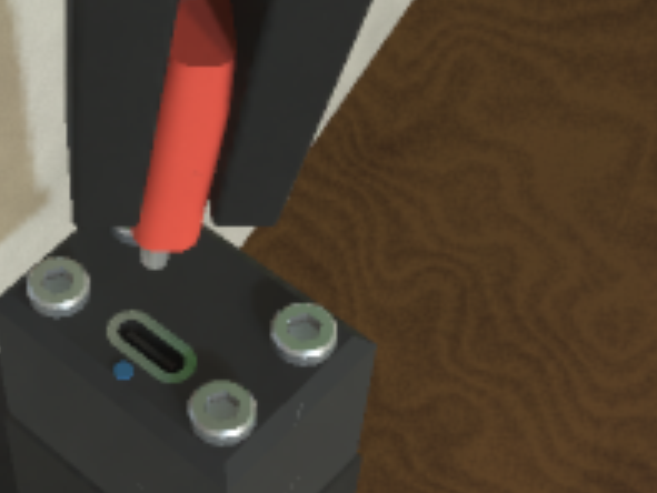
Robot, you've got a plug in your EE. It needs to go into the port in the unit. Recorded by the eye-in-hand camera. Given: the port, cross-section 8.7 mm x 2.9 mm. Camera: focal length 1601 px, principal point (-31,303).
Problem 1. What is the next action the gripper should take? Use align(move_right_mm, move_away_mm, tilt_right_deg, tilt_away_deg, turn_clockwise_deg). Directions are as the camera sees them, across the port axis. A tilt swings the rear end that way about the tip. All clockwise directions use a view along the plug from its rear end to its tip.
align(-0.4, 0.6, -7, 3, -43)
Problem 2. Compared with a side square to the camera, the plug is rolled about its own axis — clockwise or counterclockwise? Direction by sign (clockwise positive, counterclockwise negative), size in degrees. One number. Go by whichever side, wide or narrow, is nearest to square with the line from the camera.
-14
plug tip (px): (151,233)
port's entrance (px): (151,346)
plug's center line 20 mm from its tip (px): (177,102)
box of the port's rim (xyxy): [117, 319, 185, 373]
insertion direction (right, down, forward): [0.11, 0.56, 0.82]
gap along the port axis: 20.7 mm
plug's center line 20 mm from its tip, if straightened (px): (147,93)
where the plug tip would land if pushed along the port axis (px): (154,350)
